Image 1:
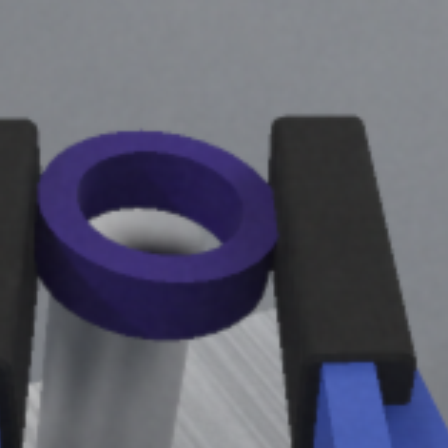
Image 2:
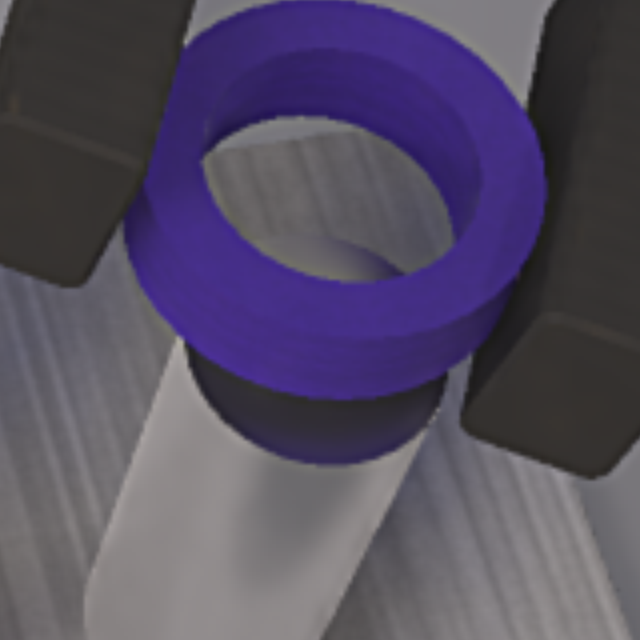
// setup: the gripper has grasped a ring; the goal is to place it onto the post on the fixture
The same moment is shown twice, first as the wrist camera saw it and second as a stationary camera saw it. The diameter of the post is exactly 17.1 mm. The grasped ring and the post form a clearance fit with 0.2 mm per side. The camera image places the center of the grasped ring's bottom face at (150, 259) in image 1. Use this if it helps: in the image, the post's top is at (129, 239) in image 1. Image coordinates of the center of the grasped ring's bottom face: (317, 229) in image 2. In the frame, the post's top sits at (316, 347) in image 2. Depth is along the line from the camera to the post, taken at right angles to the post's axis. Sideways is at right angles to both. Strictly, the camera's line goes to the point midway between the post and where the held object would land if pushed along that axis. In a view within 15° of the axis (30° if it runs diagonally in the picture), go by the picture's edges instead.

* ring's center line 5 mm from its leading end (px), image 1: (156, 223)
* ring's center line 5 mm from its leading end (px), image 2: (332, 188)
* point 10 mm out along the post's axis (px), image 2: (349, 271)
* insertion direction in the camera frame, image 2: [-0.02, 0.51, 0.86]
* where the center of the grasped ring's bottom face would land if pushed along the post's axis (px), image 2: (308, 252)
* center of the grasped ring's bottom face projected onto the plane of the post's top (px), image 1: (147, 280)
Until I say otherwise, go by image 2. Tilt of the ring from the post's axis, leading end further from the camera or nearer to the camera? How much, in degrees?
0.8° nearer
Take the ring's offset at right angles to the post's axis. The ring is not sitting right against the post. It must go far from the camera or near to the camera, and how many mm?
Near to the camera, by 6.6 mm.
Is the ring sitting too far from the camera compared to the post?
Yes
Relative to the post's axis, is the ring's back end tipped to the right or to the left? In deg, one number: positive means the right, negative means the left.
-1.4
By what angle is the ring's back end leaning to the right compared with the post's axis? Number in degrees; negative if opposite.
-1.4
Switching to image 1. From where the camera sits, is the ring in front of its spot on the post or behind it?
in front
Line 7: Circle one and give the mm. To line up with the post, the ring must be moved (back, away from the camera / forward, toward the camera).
Back, away from the camera, 6.7 mm
